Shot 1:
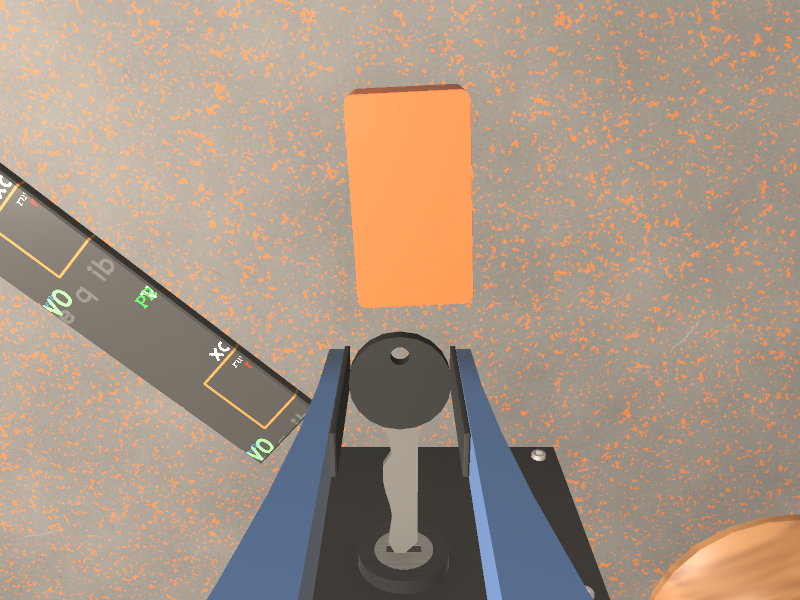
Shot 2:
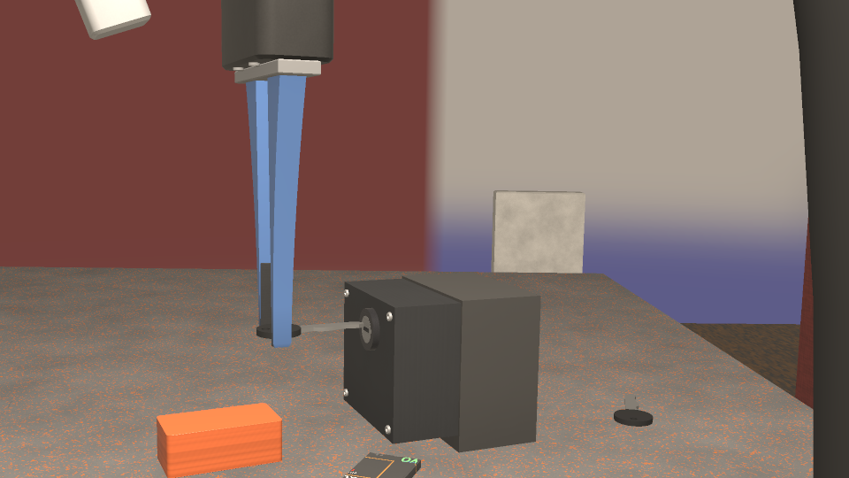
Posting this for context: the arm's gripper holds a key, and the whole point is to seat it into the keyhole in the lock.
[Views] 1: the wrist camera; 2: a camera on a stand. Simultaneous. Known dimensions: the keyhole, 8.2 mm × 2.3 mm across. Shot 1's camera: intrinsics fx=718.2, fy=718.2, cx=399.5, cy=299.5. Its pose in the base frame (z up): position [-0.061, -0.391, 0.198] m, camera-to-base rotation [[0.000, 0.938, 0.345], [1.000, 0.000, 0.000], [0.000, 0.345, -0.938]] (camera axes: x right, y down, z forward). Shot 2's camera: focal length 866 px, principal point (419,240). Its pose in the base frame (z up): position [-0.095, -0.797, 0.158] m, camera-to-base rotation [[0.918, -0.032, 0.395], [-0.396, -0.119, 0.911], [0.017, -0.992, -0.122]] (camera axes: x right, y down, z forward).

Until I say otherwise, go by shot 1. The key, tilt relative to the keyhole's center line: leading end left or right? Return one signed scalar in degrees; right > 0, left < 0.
0
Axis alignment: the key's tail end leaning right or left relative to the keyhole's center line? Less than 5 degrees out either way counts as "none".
none
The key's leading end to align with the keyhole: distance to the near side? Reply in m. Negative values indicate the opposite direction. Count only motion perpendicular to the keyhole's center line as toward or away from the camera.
-0.0028
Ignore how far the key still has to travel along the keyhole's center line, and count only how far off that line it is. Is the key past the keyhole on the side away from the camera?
No
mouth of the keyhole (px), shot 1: (403,548)
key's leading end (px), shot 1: (399,550)
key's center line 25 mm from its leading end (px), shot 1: (399,456)
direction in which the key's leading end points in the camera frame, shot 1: [0.00, 0.94, 0.35]
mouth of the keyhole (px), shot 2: (366,329)
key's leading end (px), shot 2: (363,324)
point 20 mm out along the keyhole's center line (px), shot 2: (328,332)
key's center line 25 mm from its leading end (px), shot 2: (315,328)
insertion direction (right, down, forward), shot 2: [0.92, -0.03, 0.39]
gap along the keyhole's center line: 0.0020 m
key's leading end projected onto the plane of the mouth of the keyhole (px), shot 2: (366,324)
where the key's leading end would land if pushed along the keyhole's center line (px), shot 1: (399,557)
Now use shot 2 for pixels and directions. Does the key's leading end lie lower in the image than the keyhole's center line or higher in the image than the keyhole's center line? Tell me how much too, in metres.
higher, 0.0025 m
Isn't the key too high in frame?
Yes
